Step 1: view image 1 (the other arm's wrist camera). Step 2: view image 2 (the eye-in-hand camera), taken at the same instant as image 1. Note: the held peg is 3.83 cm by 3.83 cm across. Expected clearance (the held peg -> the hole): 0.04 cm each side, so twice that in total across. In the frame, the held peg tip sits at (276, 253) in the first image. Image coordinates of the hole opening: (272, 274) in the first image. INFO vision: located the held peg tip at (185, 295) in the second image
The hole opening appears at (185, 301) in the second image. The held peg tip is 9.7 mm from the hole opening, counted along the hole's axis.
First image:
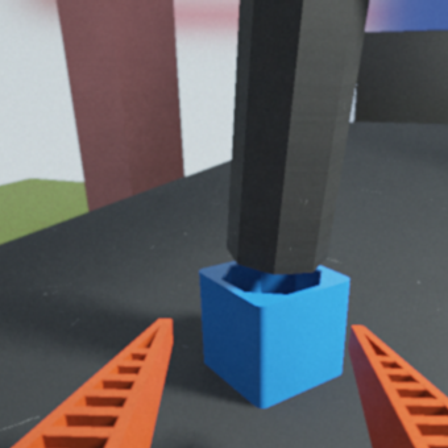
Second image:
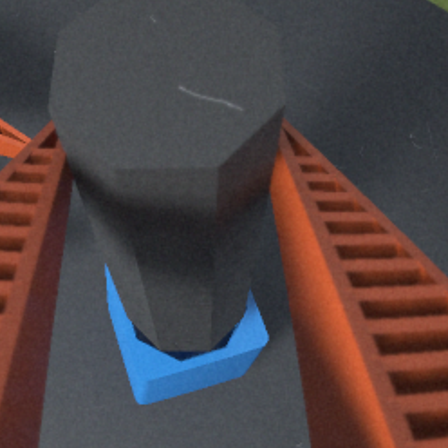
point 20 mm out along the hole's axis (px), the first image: (273, 228)
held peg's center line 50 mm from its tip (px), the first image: (290, 124)
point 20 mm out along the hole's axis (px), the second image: (190, 281)
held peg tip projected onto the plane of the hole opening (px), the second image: (183, 305)
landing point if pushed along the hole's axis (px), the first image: (276, 275)
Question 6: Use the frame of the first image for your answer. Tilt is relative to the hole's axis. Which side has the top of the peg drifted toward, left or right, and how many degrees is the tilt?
Right, 5°
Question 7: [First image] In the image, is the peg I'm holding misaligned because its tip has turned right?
No
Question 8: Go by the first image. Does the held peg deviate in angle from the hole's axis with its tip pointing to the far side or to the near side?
far side
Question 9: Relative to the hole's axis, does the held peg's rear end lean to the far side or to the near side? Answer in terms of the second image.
near side
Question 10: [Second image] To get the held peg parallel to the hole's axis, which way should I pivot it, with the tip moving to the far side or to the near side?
near side
